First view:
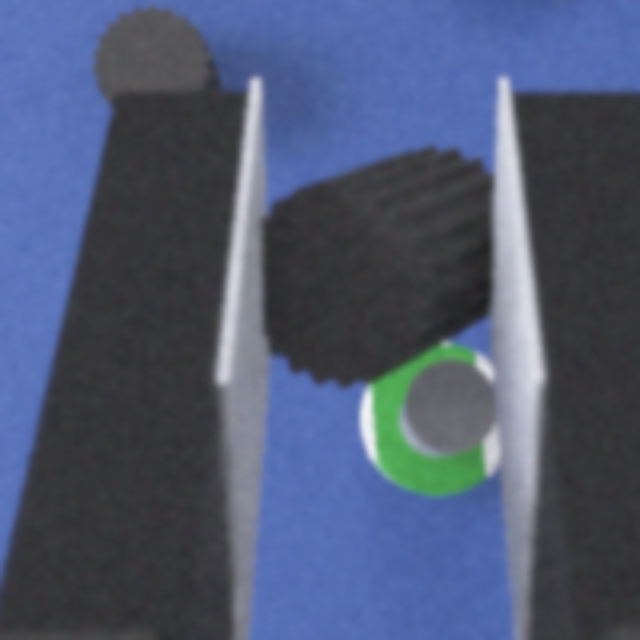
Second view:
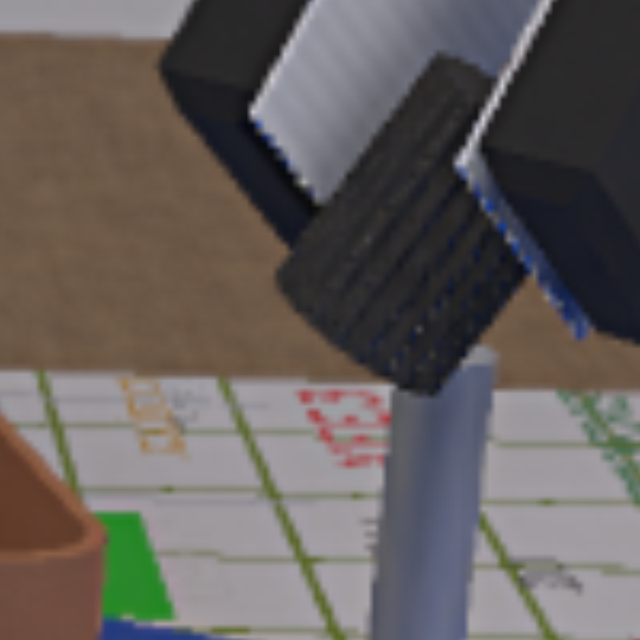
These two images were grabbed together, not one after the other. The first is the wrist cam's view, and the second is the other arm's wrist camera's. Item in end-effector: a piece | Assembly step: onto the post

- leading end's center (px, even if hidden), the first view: (441, 237)
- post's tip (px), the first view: (451, 406)
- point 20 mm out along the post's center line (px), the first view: (461, 396)
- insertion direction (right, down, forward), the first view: [-0.02, 0.13, 0.99]
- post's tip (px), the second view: (447, 351)
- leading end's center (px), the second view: (356, 333)
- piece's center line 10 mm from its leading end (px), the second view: (437, 225)
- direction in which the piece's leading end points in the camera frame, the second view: [-0.56, 0.74, 0.37]
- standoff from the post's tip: 3.9 mm
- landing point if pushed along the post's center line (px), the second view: (351, 385)
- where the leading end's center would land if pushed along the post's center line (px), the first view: (440, 243)
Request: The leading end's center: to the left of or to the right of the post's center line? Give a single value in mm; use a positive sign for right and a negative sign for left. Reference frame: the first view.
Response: -0.9
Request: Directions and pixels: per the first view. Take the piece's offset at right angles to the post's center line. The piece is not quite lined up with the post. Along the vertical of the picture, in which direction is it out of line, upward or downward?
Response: Upward
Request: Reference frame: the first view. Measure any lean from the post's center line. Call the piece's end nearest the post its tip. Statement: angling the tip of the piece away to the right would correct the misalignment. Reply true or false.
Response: false
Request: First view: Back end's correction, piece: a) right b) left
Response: a
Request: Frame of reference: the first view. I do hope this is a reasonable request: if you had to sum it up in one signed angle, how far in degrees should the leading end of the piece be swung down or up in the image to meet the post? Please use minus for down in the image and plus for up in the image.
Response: -17°
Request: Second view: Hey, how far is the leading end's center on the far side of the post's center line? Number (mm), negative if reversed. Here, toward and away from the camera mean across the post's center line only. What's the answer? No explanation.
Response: -11.5
